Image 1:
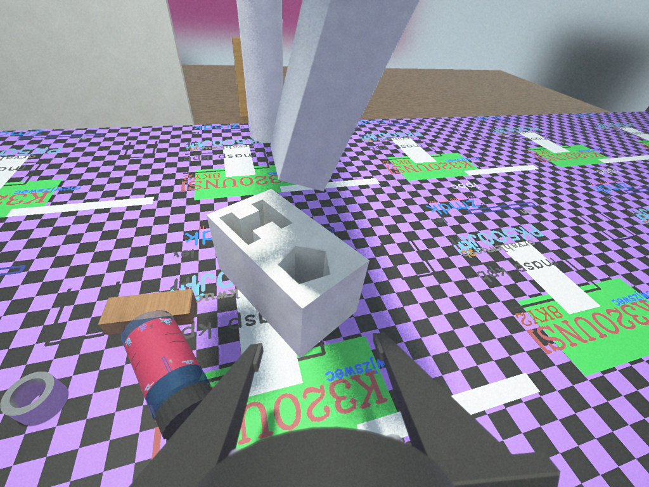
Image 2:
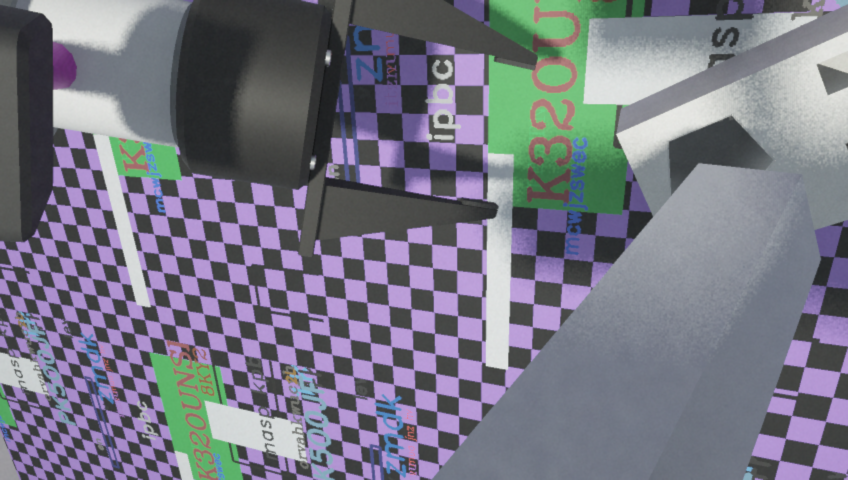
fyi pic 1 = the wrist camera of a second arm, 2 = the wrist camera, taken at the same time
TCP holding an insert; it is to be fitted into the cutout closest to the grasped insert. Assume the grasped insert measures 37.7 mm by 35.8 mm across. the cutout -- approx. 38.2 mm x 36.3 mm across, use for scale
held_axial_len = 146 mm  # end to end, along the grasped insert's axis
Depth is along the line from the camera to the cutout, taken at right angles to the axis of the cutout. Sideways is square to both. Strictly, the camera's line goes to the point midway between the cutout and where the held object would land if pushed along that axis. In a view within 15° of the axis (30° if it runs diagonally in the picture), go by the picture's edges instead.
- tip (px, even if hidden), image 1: x=303, y=164
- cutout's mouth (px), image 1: x=305, y=262
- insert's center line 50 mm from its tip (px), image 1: x=335, y=77
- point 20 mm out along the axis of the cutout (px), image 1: x=306, y=242
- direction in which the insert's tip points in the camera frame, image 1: [-0.31, 0.48, 0.82]
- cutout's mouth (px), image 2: x=714, y=166
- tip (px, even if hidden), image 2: x=741, y=222
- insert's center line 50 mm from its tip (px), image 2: x=680, y=324
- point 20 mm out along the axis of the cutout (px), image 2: x=721, y=180
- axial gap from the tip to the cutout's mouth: 79.8 mm
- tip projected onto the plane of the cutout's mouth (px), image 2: x=709, y=153
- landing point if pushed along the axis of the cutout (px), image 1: x=300, y=266
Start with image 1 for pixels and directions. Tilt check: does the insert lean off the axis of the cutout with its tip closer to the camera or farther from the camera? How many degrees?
farther, 17°
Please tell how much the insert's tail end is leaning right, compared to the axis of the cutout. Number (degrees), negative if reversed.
+14
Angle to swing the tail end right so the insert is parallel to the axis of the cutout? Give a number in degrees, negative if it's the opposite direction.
-14
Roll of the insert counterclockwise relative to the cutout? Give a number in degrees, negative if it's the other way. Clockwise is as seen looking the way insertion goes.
-25
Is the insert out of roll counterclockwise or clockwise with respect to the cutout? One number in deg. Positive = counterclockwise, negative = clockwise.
-25
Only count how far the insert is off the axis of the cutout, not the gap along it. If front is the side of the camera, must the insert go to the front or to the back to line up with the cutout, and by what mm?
To the back, 3.8 mm.
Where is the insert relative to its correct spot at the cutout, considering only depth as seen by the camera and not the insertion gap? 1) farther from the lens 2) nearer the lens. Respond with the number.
2
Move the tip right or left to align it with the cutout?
right
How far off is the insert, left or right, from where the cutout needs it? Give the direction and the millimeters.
4.0 mm left
